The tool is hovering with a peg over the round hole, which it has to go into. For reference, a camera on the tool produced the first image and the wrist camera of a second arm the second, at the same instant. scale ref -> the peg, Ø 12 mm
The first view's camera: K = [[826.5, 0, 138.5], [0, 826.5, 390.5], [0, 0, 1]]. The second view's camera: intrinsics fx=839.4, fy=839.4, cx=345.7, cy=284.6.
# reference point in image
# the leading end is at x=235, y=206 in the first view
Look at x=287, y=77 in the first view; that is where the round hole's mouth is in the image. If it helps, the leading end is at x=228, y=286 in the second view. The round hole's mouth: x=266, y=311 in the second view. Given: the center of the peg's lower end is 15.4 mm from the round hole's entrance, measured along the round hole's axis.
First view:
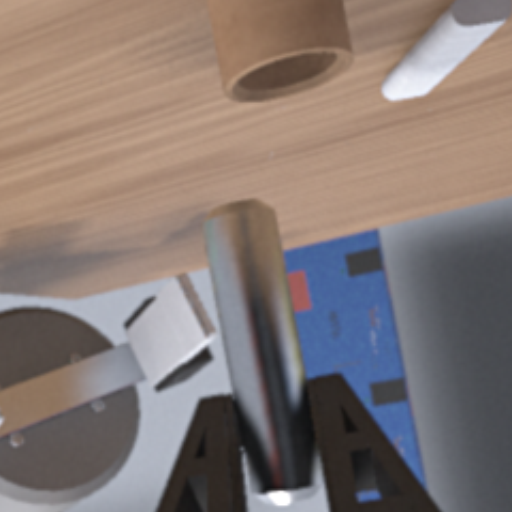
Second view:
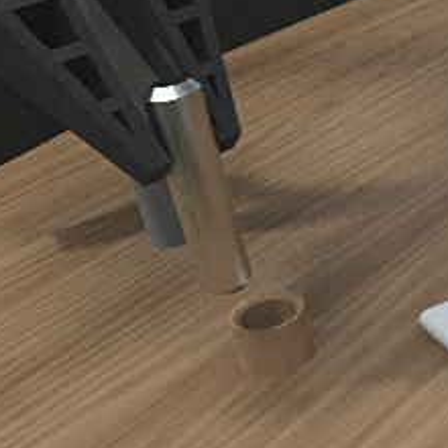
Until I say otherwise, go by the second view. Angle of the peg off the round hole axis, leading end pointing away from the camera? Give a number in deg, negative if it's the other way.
0
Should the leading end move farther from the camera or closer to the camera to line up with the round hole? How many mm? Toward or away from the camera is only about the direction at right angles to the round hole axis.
Farther, 11.6 mm
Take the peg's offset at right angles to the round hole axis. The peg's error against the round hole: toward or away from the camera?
Toward
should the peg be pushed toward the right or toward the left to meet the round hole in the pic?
toward the right
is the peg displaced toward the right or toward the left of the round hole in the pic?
toward the left
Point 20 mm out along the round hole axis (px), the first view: x=313, y=209
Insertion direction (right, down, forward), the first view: [-0.19, -0.98, 0.00]
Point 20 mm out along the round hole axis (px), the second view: x=247, y=240
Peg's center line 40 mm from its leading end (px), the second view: x=179, y=117
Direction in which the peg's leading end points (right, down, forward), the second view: [0.18, 0.86, 0.48]
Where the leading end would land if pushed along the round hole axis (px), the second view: x=244, y=342
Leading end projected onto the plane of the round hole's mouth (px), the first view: x=217, y=110
